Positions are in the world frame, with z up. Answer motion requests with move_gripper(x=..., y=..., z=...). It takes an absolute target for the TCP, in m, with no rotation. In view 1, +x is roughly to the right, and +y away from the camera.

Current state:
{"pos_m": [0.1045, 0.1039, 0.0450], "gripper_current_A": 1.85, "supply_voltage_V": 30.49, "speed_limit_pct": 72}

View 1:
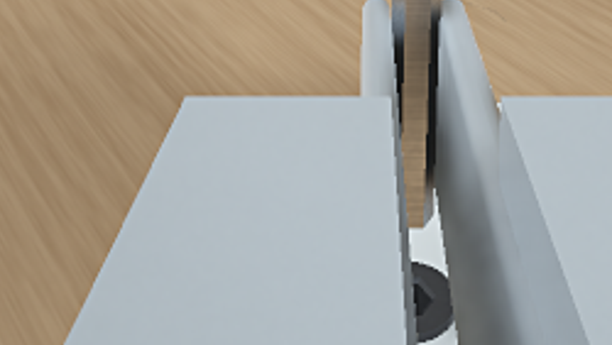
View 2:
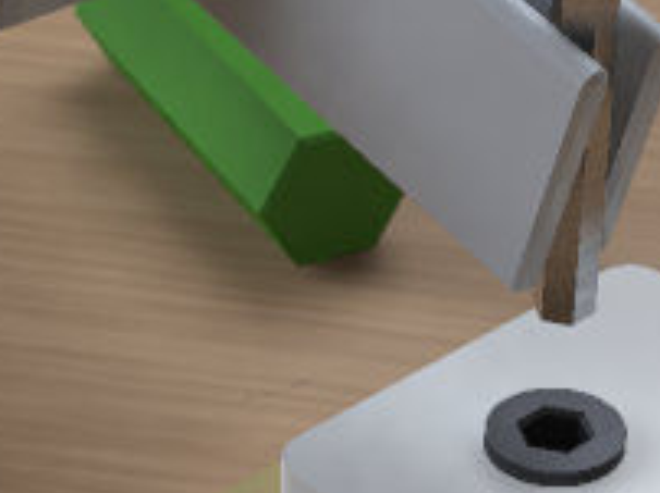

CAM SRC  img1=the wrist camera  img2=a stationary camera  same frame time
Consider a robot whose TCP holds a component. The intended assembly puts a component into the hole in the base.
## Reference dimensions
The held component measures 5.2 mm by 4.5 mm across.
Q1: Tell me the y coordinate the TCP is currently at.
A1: 0.1039
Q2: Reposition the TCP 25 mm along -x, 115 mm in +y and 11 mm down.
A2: move_gripper(x=0.0795, y=0.2189, z=0.0340)
